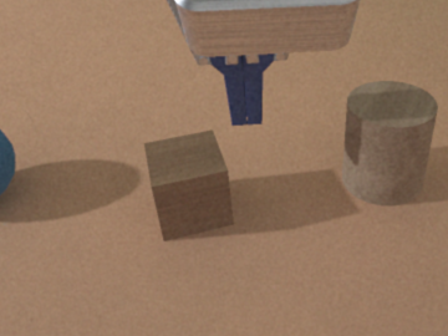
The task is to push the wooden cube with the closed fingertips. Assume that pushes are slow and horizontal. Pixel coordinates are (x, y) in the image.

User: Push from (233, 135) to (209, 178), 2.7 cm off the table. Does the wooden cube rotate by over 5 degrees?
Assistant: Yes
